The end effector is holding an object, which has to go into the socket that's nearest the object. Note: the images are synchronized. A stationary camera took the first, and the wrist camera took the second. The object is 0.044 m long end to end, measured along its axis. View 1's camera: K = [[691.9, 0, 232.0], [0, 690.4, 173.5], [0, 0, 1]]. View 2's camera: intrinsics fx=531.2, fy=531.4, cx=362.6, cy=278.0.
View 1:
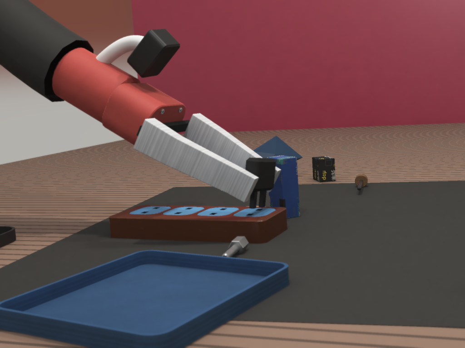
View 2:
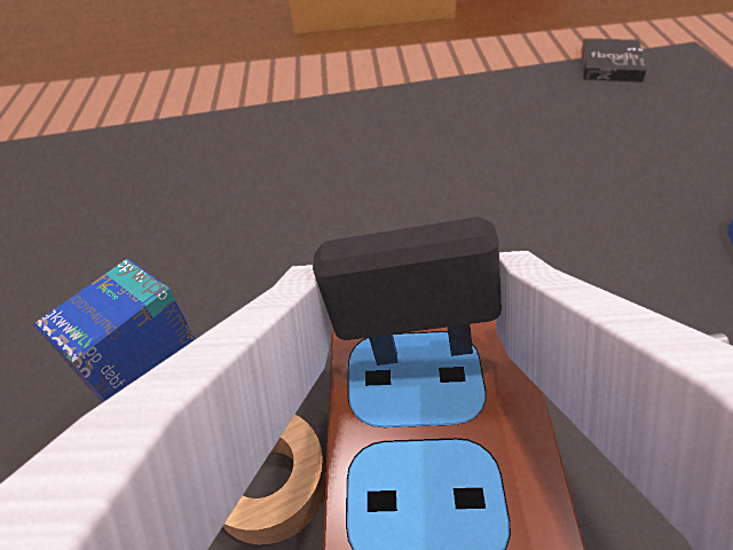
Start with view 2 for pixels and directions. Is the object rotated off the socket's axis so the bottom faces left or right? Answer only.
right
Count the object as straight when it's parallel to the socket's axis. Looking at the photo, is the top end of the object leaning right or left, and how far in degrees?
Left, 8°
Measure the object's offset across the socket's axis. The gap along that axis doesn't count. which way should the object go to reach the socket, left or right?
left
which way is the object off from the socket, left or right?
right
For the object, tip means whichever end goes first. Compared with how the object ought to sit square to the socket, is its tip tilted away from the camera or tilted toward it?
Toward it
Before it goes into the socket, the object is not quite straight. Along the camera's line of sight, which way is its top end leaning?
Away from the camera
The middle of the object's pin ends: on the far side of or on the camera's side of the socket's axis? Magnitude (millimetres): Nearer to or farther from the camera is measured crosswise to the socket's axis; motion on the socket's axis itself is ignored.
4 mm to the far side
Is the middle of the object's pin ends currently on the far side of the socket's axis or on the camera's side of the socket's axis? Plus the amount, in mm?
4 mm to the far side
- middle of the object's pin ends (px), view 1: (257, 207)
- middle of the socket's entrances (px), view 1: (254, 212)
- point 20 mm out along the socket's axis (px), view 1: (253, 190)
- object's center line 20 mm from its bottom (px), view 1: (259, 185)
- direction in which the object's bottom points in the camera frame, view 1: [-0.09, 0.99, 0.05]
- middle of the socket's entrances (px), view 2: (414, 376)
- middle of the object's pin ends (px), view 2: (424, 355)
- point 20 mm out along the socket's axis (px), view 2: (415, 336)
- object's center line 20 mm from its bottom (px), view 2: (414, 308)
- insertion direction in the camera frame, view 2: [0.07, 0.67, 0.74]
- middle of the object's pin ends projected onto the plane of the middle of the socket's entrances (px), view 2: (423, 364)
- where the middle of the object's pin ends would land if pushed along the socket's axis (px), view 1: (257, 212)
